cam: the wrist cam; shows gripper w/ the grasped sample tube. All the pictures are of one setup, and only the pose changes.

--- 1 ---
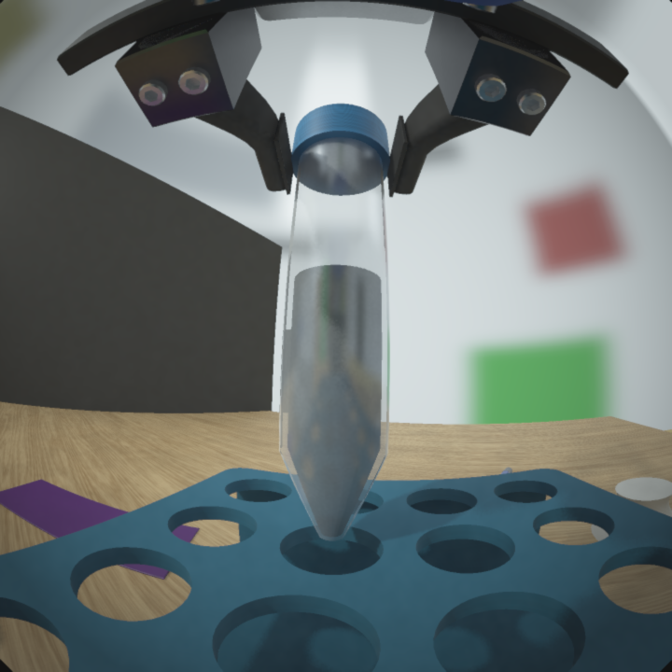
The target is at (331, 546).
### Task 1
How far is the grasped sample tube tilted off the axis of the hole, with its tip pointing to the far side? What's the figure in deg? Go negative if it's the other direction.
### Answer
0

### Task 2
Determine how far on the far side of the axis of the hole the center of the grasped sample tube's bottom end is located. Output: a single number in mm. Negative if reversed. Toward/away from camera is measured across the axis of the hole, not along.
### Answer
0

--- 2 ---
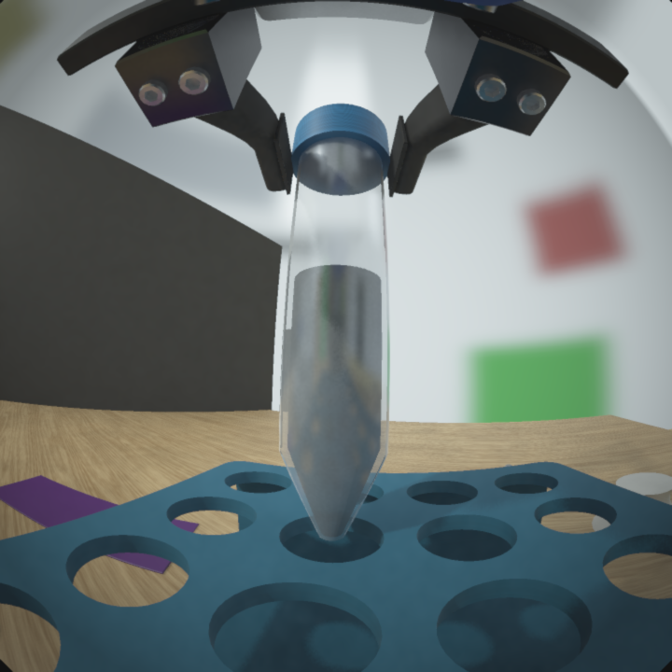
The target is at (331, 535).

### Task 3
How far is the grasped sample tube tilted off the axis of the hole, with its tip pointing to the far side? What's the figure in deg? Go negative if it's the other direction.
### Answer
0

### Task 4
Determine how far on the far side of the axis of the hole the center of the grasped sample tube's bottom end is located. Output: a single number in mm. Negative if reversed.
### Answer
0

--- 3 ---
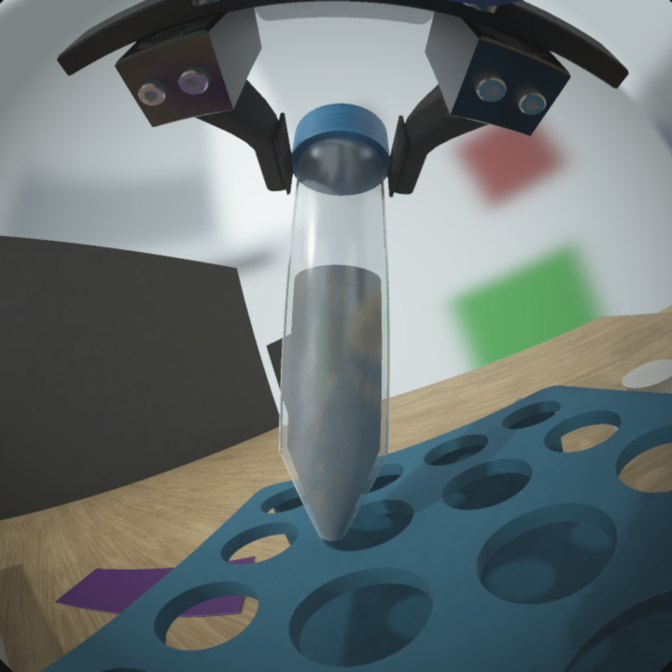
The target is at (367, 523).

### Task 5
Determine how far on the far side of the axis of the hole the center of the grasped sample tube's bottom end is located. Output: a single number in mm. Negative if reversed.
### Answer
-6

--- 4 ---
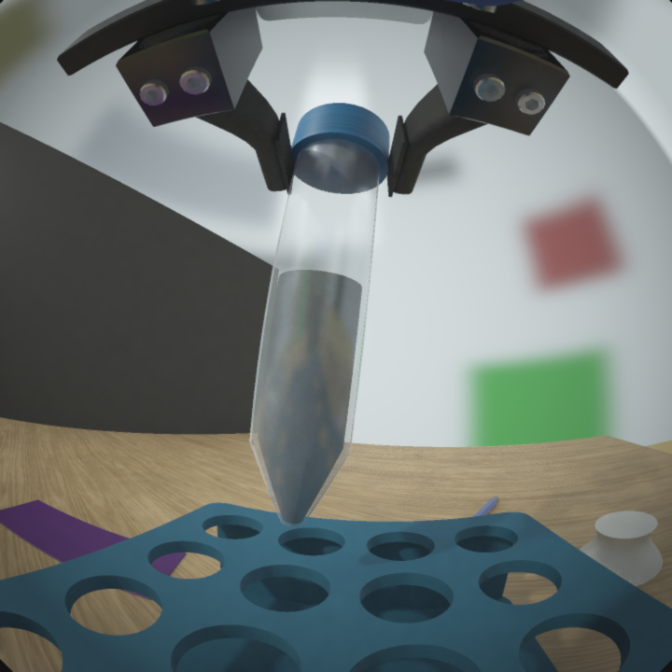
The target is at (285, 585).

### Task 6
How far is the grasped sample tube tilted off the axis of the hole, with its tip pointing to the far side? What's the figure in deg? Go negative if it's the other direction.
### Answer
8

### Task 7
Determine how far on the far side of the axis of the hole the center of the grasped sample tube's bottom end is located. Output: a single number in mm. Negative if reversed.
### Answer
0

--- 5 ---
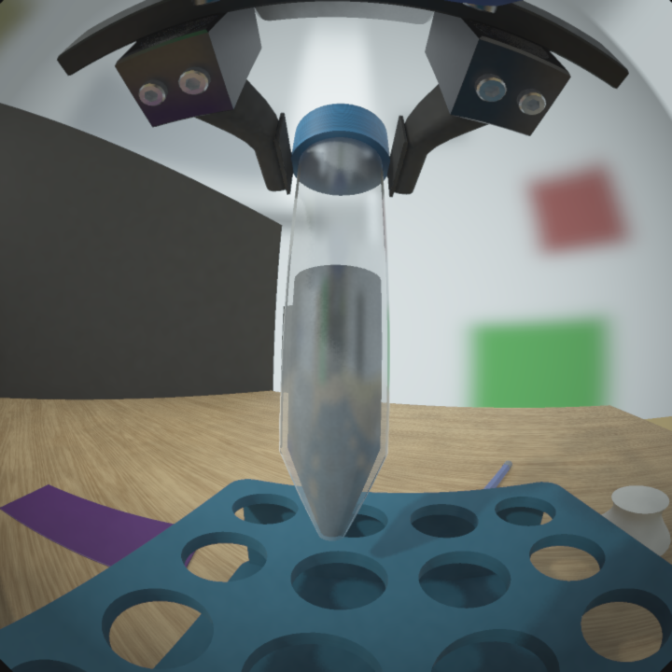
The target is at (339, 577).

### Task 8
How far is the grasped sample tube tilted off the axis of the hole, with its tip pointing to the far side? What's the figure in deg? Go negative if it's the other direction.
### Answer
-5

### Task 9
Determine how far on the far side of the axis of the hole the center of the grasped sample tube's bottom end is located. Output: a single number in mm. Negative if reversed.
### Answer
0

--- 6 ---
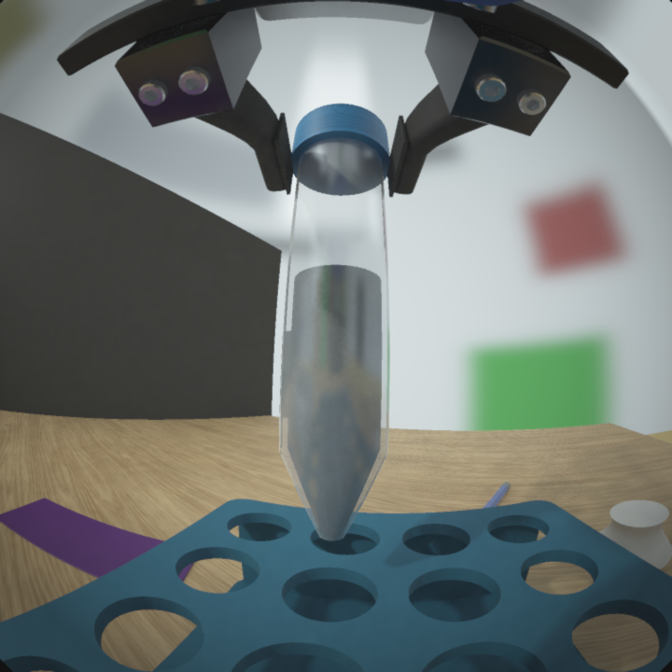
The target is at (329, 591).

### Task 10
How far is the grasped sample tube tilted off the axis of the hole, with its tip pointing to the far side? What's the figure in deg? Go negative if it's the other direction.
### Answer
0

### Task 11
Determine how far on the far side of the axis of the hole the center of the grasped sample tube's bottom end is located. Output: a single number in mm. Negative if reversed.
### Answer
0

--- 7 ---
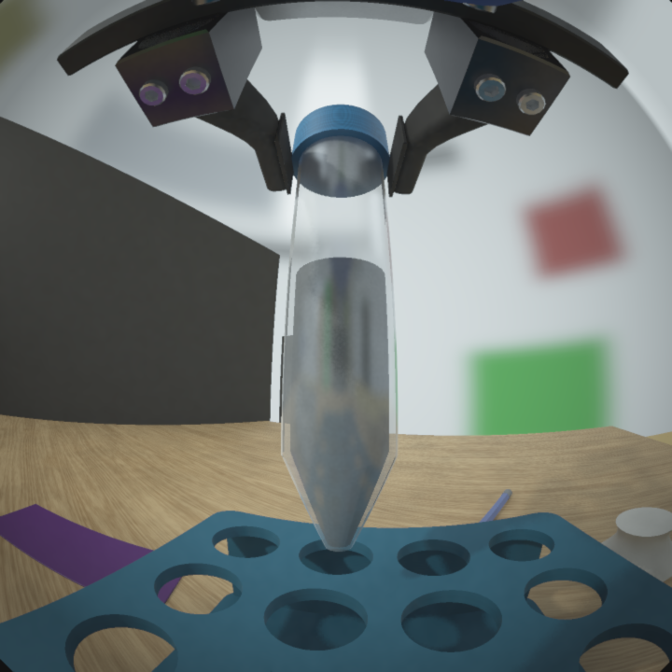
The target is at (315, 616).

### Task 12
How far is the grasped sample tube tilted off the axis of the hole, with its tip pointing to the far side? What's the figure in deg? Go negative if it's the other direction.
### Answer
-3

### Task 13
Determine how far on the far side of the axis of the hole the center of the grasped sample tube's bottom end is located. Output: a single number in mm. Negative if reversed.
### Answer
2

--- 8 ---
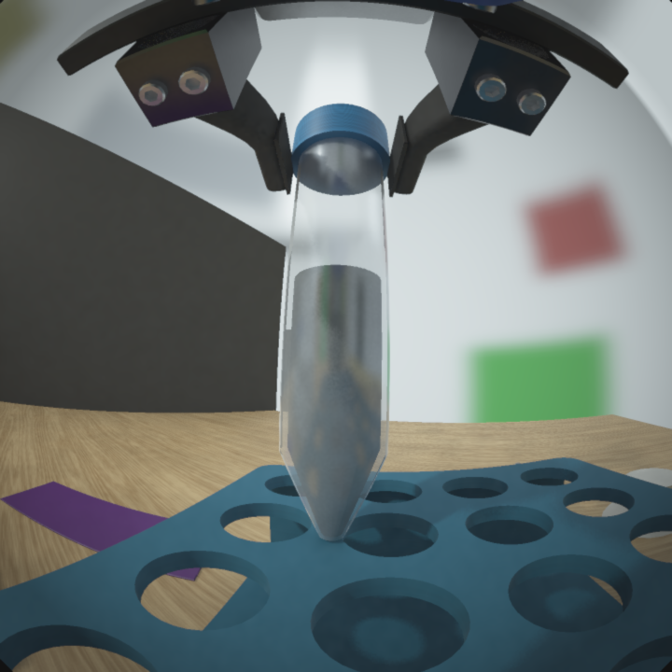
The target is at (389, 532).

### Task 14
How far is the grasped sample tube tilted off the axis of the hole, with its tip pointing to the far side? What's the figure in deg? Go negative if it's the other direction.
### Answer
0

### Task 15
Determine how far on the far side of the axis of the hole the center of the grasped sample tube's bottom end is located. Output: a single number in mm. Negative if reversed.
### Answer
-5
